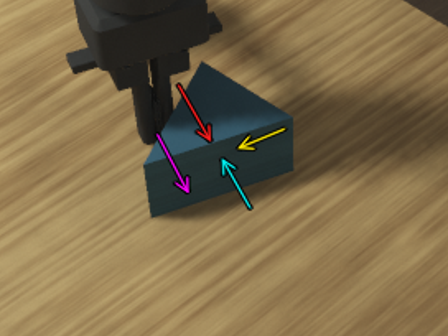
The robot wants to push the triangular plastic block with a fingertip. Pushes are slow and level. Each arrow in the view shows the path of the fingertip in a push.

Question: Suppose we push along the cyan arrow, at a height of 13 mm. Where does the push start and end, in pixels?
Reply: From [250, 207] to [222, 160]

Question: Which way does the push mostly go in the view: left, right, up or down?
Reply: up

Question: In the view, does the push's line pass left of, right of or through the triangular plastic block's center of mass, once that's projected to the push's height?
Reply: Through it

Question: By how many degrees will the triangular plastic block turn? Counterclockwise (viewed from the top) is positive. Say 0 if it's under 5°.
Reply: 0
